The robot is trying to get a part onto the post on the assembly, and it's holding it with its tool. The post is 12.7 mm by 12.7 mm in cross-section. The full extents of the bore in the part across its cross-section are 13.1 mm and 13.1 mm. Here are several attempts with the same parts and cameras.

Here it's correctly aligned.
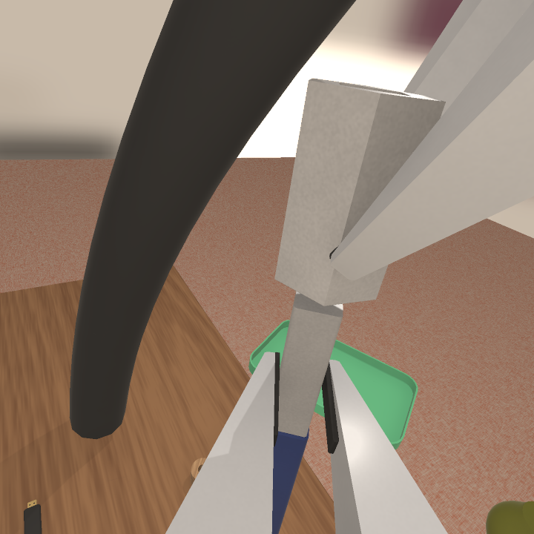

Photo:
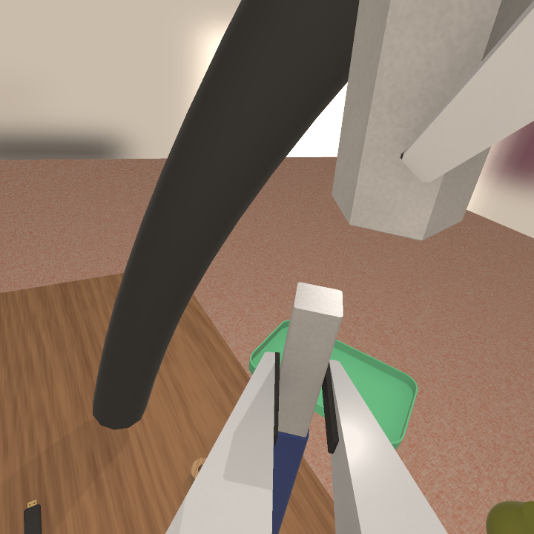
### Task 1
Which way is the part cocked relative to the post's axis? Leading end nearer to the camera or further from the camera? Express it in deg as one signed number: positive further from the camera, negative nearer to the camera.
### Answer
7
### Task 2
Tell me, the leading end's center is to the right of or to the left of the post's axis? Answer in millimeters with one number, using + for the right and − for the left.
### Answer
10.8
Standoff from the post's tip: 28.2 mm

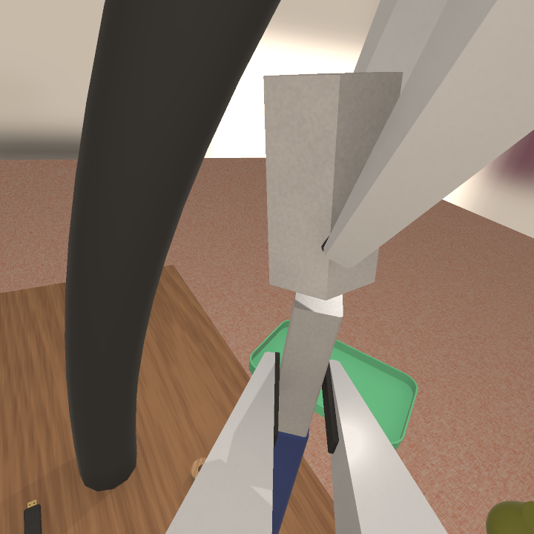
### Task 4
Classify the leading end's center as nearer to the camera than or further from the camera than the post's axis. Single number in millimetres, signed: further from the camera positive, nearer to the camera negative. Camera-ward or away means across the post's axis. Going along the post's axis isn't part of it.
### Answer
-1.4
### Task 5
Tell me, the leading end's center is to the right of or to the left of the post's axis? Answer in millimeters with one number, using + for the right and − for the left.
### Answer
-2.1
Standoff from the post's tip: 9.3 mm

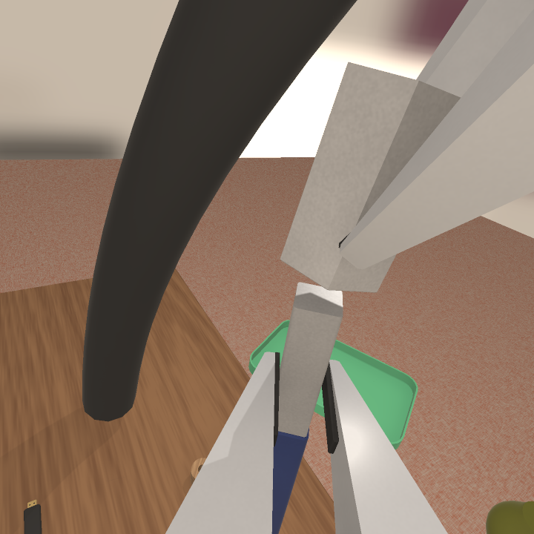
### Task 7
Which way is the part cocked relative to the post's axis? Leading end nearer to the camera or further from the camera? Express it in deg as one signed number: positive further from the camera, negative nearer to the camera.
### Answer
-5
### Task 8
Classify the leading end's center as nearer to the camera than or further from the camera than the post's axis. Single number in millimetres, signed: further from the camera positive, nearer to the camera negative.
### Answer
2.0
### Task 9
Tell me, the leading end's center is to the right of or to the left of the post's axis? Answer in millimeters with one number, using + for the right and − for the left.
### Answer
0.1
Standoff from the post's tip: 9.6 mm

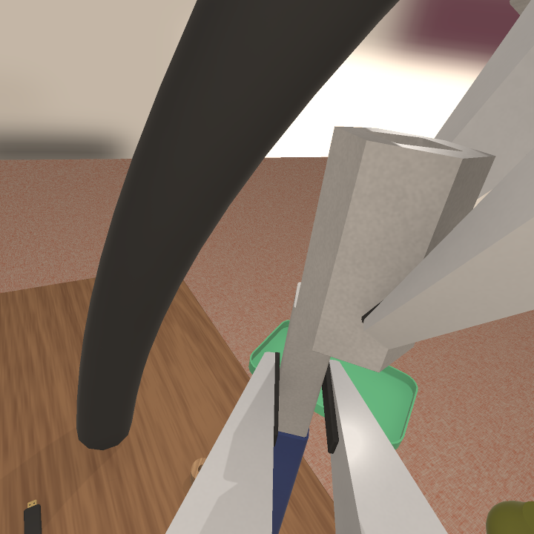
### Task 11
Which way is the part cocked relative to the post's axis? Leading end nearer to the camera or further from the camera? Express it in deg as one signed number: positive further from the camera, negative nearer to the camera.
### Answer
-2
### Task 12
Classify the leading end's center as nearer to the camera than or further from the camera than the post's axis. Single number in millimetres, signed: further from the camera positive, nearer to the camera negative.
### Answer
-9.6
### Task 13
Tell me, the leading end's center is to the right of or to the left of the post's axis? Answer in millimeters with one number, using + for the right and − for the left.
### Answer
9.8
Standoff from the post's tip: 0.6 mm

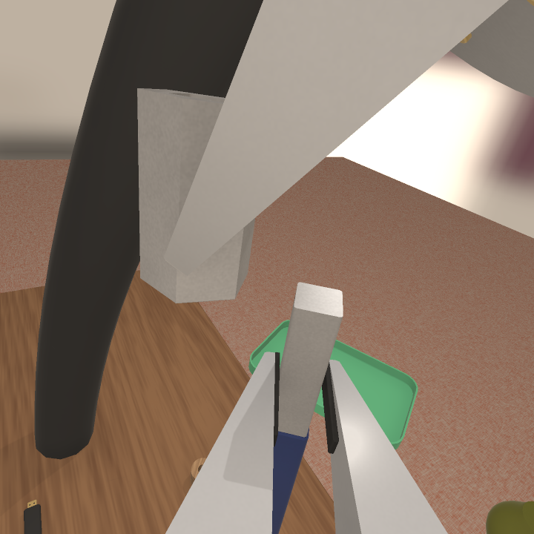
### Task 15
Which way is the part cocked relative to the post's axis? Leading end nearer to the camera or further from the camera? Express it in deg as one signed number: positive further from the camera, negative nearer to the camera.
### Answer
-4
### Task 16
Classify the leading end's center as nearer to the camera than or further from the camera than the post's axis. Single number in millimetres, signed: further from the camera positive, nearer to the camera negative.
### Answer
0.4
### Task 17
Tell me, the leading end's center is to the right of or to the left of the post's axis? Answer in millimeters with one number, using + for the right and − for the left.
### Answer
-33.1
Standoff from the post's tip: 1.0 mm

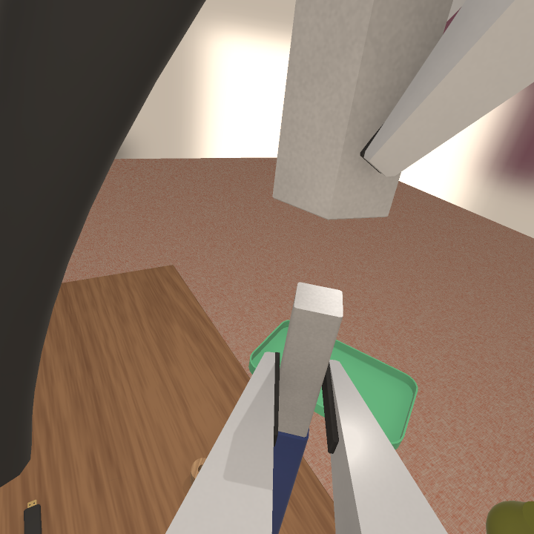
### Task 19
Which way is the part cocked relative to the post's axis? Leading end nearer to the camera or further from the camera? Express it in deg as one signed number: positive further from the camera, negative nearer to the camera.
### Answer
1
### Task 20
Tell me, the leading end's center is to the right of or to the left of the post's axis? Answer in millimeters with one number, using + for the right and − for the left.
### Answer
-3.3
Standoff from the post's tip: 27.9 mm

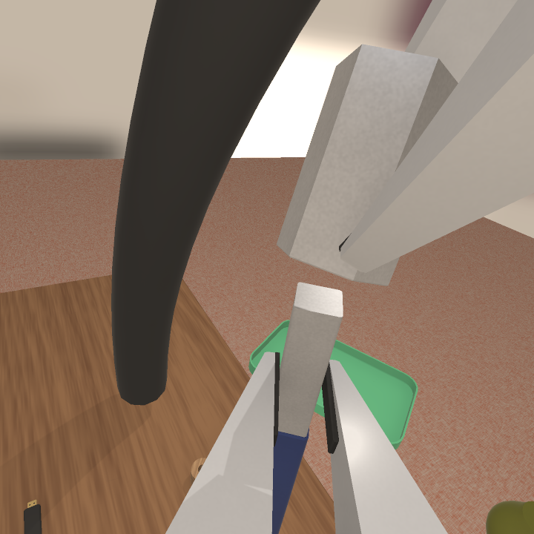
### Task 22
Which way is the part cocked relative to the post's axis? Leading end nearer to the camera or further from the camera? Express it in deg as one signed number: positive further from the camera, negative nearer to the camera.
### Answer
-21
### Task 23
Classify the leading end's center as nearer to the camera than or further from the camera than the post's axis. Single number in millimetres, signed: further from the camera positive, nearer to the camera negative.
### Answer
-4.2
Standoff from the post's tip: 12.8 mm
